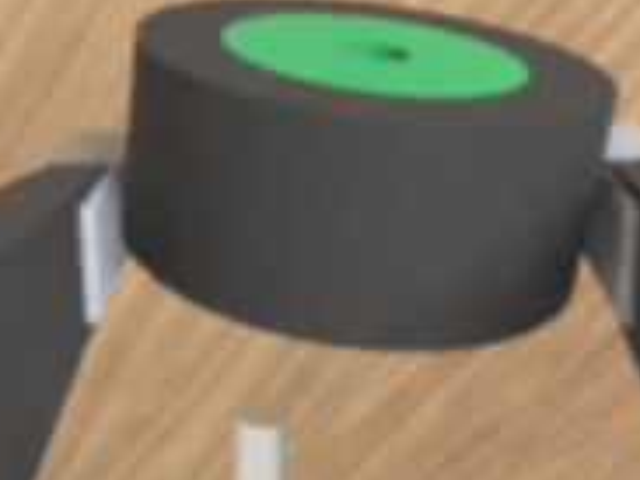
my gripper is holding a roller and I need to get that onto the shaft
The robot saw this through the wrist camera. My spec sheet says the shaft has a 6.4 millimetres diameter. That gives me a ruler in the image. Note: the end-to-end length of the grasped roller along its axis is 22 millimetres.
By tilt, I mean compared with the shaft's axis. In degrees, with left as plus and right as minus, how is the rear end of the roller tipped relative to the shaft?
-5°
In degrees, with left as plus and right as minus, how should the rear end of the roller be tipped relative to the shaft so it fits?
+5°
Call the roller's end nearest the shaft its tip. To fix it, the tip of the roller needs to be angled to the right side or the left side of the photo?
It needs to be angled to the right side.
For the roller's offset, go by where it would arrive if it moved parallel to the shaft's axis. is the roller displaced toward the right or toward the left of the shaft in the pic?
toward the right
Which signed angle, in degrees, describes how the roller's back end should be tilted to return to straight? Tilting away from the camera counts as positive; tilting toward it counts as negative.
+3°
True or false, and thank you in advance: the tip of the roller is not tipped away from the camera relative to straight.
False
